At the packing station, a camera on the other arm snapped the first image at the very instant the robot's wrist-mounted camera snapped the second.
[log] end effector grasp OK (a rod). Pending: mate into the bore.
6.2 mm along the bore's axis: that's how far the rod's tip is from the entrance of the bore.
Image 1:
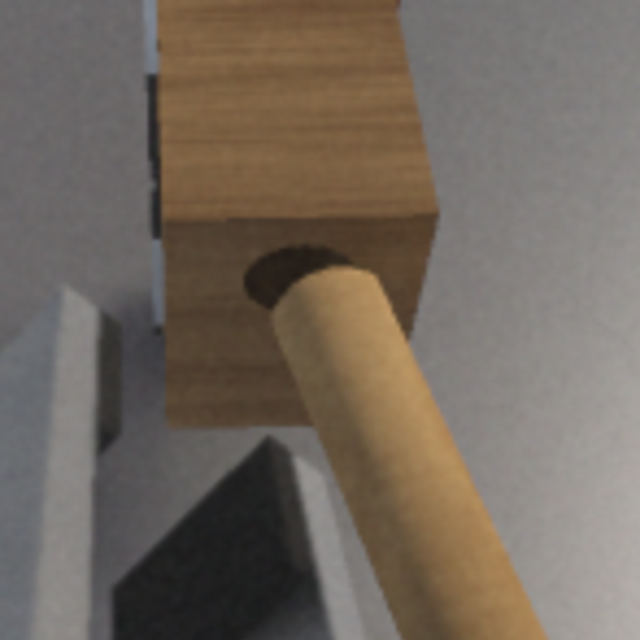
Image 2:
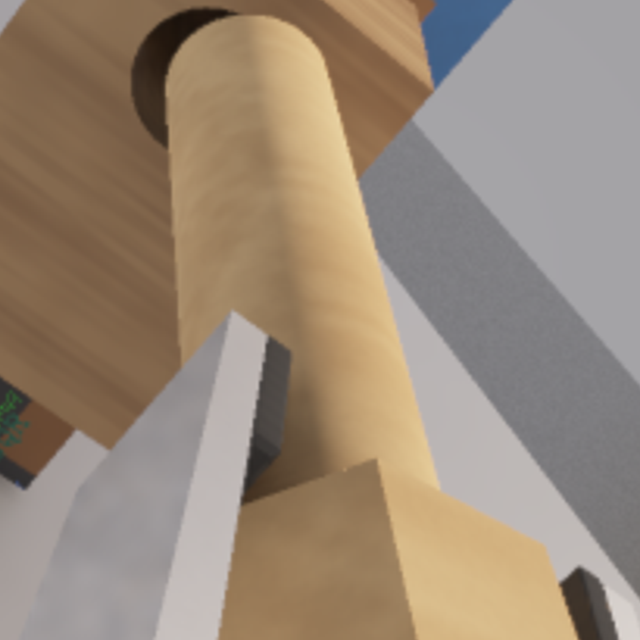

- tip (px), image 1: (320, 292)
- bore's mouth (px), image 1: (299, 280)
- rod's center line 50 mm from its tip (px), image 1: (451, 589)
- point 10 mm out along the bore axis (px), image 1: (305, 329)
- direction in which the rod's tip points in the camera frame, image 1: [-0.28, -0.79, 0.55]
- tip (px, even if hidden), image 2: (246, 81)
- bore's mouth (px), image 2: (210, 87)
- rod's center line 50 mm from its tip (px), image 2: (293, 367)
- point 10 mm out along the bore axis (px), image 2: (200, 108)
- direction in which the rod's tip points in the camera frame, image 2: [-0.15, -0.59, 0.79]
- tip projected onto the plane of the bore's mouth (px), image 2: (251, 69)
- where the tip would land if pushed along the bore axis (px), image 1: (316, 262)
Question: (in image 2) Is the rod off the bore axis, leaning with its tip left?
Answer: yes
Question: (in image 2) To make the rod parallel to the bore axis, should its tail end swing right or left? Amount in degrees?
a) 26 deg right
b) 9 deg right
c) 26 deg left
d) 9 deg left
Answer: d
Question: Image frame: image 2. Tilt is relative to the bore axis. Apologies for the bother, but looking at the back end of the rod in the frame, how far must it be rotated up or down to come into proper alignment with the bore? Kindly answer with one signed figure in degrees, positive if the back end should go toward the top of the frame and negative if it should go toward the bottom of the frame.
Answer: +15°
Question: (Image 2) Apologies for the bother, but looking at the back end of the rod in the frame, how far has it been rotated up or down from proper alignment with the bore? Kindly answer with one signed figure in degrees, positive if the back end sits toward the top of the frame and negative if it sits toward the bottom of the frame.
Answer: -15°
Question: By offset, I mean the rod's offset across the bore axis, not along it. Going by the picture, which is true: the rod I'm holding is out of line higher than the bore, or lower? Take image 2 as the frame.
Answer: higher
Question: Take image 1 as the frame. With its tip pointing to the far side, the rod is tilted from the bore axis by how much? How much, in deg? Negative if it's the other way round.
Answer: -8
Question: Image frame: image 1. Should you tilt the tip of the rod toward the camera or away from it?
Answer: away
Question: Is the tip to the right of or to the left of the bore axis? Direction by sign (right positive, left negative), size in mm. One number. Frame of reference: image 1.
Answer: 3.0
